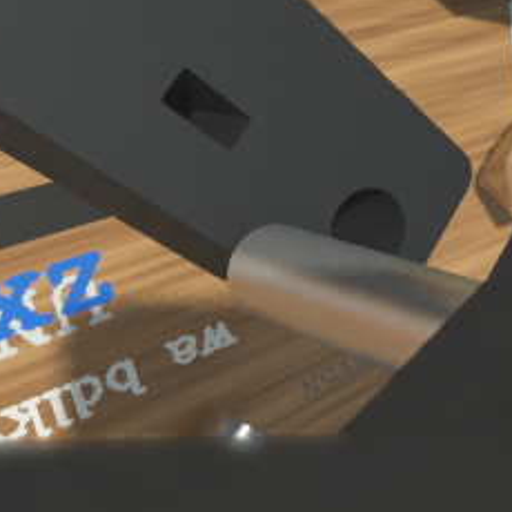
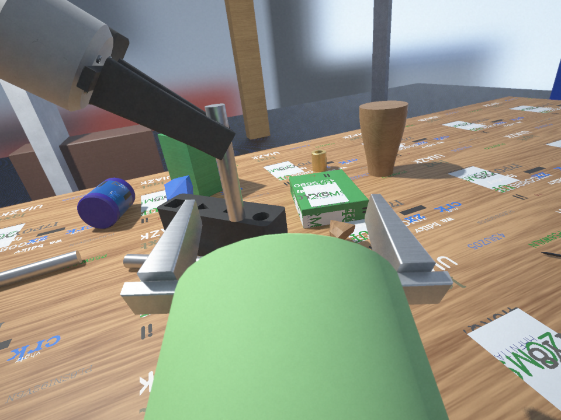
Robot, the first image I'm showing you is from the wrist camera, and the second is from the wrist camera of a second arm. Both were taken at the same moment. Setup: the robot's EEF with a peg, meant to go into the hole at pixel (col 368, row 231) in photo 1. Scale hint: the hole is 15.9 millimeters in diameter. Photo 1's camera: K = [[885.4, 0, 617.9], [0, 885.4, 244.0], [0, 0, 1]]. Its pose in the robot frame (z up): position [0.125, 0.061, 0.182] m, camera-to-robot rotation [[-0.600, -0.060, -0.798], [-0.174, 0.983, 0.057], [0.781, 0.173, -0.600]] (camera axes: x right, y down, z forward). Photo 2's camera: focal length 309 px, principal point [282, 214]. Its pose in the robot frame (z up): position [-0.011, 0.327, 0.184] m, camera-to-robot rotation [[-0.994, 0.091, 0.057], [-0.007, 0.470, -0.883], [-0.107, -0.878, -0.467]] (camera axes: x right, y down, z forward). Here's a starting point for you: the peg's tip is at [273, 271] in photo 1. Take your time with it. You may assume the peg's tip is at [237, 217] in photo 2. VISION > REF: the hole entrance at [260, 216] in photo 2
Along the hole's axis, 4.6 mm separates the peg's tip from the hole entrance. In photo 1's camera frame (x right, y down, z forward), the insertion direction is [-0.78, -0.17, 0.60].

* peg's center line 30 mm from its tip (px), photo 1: [393, 313]
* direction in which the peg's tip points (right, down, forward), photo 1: [-0.78, -0.17, 0.60]
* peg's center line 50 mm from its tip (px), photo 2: [226, 164]
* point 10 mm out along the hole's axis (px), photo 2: [259, 206]
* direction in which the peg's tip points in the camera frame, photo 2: [0.11, 0.88, 0.47]
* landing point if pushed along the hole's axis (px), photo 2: [238, 222]
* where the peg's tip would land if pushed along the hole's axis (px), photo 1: [257, 265]
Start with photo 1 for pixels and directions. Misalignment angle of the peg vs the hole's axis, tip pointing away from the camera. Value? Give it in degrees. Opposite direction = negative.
0
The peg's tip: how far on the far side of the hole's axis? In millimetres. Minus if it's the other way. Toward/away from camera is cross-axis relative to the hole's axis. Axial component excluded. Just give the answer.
-18
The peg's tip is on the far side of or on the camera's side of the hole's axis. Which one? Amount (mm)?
camera's side, 18 mm
